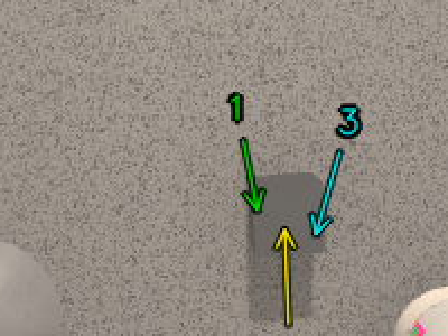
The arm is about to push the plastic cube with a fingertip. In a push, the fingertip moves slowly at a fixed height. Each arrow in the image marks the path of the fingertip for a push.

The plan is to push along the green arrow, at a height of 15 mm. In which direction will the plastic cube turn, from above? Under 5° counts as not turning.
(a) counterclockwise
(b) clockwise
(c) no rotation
a
